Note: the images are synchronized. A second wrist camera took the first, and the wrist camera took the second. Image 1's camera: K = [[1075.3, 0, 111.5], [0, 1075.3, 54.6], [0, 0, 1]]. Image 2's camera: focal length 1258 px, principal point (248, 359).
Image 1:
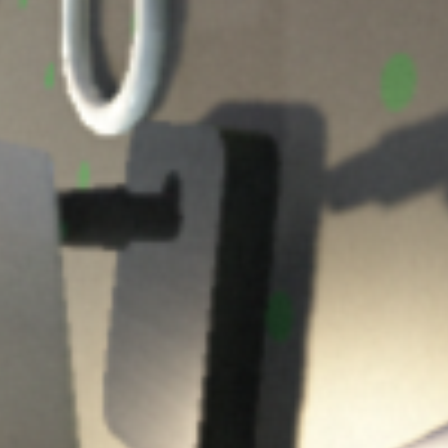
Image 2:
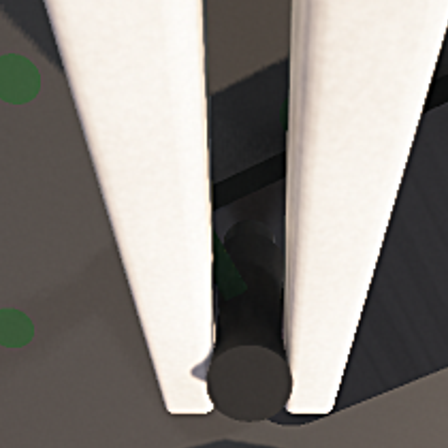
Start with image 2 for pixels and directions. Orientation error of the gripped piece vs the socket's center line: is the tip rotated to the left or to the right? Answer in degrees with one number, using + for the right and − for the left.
-2.1
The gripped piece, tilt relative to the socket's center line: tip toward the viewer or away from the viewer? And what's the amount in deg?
5.0° away
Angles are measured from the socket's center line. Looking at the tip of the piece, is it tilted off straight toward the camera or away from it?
Away
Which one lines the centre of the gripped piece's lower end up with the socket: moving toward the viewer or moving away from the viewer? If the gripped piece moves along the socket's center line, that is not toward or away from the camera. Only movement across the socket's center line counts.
away
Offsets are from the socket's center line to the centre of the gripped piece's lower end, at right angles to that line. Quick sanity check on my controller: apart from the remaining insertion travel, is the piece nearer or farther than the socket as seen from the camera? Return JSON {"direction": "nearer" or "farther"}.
{"direction": "nearer"}
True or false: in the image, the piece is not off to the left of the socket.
False
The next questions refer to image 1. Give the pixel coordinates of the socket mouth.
(170, 194)
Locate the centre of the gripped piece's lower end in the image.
(172, 217)
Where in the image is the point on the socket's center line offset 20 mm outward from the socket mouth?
(35, 182)
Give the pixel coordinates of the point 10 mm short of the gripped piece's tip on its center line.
(100, 217)
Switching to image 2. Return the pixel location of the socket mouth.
(278, 306)
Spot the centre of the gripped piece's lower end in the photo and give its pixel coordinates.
(249, 242)
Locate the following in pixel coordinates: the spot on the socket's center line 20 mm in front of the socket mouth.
(274, 393)
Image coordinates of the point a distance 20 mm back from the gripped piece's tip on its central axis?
(249, 314)
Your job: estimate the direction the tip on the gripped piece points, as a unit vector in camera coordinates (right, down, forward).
[0.00, -0.46, 0.89]
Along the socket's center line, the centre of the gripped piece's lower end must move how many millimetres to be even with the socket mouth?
4.8 mm
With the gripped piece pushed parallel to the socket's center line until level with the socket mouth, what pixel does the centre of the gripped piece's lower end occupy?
(250, 225)
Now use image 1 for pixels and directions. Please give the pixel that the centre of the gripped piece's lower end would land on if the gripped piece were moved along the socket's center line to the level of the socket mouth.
(205, 219)
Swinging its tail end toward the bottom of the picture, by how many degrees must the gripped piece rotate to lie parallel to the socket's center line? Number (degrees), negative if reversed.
-4.5
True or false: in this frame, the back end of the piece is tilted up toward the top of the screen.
False
